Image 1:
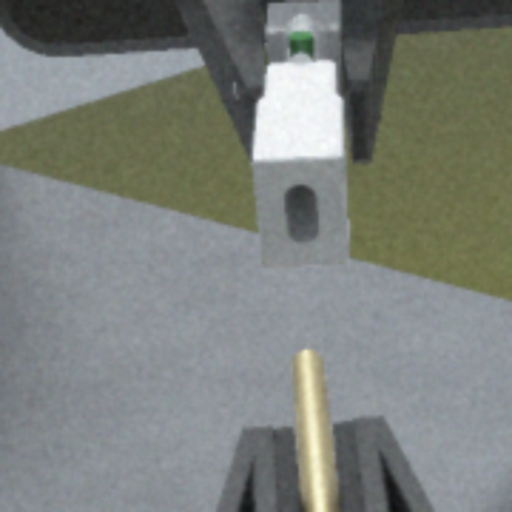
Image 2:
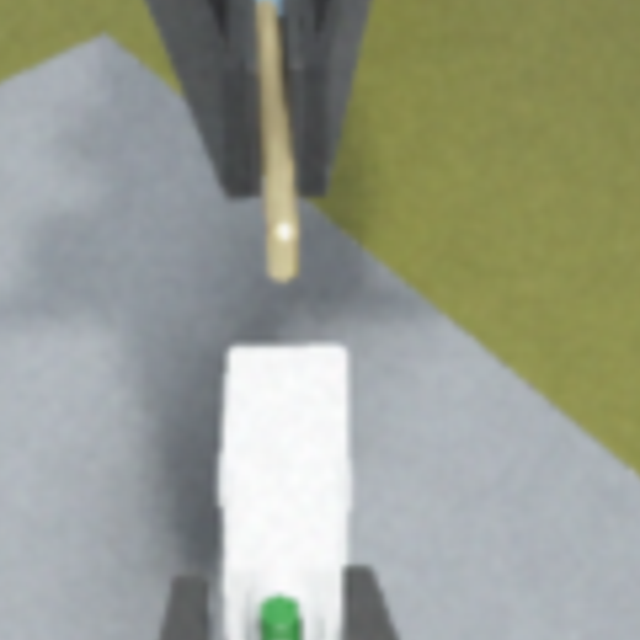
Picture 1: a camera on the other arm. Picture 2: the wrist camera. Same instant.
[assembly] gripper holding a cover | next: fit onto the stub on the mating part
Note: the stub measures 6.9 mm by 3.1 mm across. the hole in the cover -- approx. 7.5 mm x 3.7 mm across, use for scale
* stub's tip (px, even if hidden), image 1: [308, 375]
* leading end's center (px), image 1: [301, 214]
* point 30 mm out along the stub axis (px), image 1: [295, 232]
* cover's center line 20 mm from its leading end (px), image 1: [303, 135]
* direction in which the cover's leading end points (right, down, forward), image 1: [0.02, 0.63, -0.78]
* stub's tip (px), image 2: [284, 258]
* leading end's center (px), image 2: [288, 407]
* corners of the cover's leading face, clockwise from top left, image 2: [228, 346], [346, 345], [345, 465], [235, 465]
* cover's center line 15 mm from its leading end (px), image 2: [286, 525]
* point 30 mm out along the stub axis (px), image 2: [300, 459]
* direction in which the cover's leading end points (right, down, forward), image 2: [0.05, -0.68, 0.73]
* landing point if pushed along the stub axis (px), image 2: [275, 229]
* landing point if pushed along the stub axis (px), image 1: [314, 343]
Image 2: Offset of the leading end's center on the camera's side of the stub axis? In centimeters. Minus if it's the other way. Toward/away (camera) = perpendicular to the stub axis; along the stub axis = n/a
0.37
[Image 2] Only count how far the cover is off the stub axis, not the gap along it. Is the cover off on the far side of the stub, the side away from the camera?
No
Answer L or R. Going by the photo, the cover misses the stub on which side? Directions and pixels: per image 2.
L
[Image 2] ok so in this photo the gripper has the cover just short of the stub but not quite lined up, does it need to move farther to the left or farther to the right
farther to the right
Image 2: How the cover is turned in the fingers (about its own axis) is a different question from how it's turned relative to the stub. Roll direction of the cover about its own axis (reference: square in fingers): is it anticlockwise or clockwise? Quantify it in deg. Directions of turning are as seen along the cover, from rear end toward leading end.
0°
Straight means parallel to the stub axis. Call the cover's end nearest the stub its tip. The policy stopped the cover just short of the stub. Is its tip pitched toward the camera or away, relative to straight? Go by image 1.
Its tip is pitched away from the camera.
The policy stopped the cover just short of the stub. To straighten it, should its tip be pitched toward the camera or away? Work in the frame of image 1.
Its tip should be pitched toward the camera.
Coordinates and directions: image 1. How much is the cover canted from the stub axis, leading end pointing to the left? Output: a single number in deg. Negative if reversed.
4
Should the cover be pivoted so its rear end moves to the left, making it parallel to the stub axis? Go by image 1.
yes
